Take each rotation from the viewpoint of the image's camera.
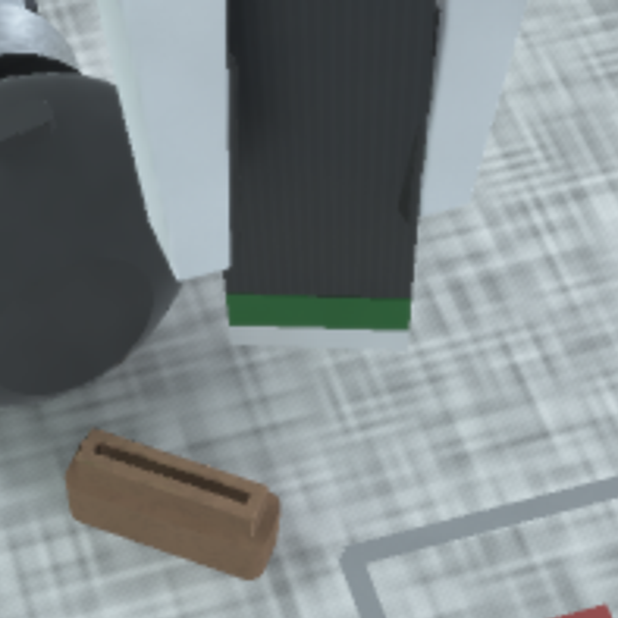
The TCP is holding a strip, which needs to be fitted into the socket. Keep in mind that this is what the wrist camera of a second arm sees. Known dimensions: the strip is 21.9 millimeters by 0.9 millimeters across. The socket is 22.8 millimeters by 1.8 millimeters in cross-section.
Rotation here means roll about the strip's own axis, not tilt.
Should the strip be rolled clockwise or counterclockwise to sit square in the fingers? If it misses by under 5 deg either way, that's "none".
Counterclockwise
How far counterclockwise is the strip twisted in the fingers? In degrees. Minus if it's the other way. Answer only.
-25.1
